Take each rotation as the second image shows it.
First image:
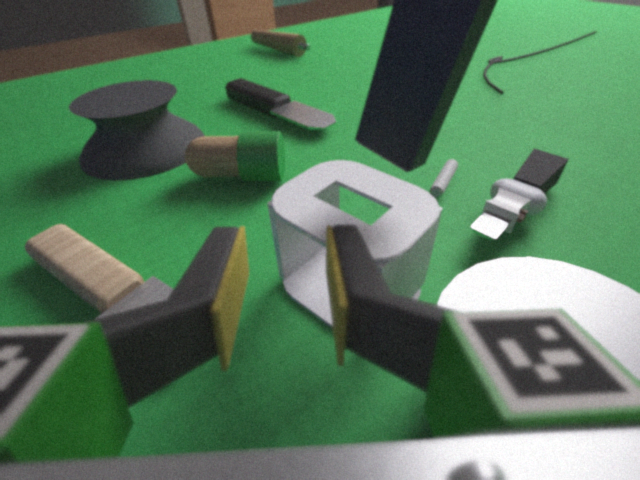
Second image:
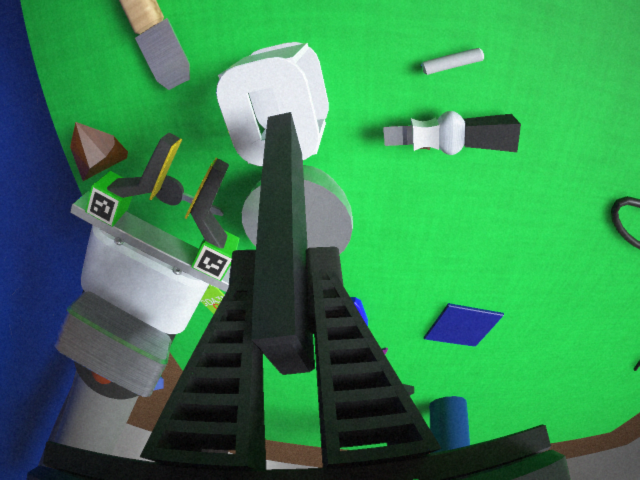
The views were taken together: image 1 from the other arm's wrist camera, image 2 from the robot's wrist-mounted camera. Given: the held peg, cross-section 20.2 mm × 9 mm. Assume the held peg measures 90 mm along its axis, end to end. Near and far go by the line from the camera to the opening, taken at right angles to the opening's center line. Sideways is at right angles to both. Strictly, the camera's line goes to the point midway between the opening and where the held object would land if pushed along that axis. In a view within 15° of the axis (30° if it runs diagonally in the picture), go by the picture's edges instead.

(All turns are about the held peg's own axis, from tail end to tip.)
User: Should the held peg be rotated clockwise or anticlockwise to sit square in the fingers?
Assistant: Clockwise
